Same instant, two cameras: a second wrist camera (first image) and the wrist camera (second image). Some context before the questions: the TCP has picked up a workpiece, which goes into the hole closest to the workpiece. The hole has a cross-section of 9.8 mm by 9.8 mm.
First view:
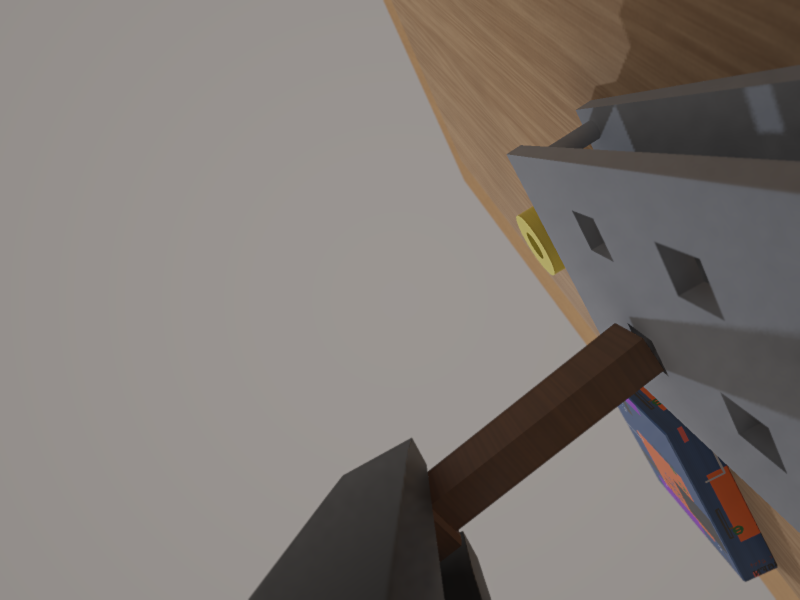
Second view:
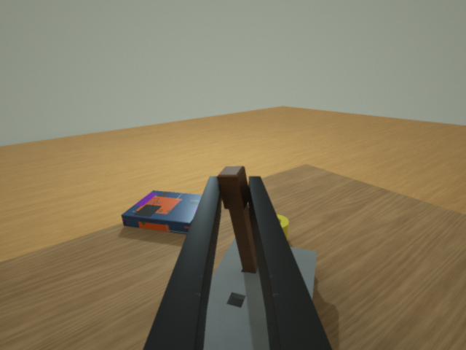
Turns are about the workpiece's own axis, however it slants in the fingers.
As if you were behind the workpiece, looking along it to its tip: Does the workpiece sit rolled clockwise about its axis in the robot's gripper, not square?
Yes
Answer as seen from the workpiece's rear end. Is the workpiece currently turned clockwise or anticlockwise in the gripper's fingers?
Clockwise
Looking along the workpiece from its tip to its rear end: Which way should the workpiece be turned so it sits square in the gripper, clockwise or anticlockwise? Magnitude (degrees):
Clockwise, 20°
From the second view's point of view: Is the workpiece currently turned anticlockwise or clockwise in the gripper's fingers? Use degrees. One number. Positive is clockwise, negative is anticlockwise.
20
